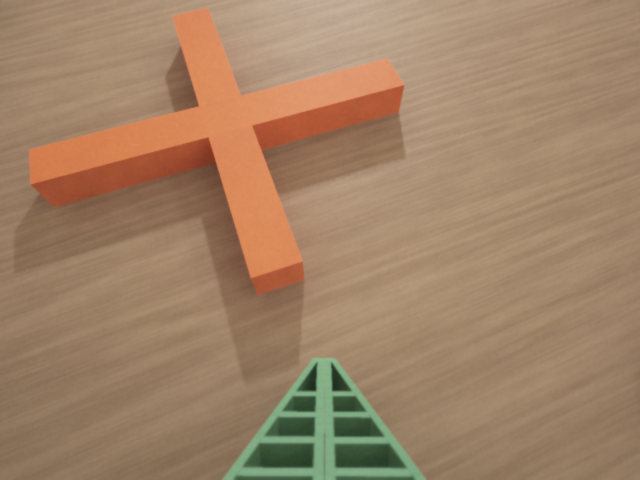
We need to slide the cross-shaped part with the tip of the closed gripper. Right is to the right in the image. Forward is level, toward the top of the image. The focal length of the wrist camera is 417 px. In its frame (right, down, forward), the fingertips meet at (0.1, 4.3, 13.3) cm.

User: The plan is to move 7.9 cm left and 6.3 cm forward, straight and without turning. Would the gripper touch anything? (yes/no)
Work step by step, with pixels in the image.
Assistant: Path of the gripper's tip: (324, 374) to (120, 209)
Height above the table: 1.2 cm to 1.2 cm
Nothing is in the way.
Answer: no
